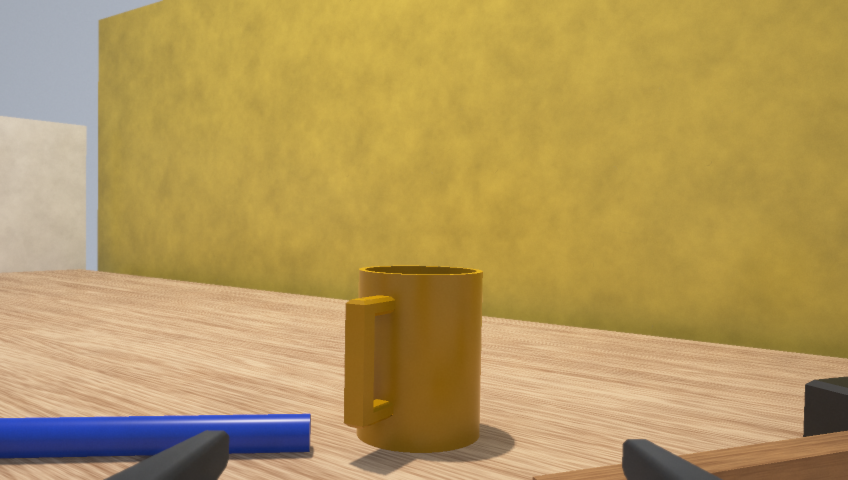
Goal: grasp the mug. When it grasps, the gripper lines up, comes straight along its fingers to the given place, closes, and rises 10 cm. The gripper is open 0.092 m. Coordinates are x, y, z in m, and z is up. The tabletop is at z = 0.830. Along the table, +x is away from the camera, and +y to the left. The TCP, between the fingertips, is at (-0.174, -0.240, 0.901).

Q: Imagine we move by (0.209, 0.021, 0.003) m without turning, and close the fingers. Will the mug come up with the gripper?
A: Yes.
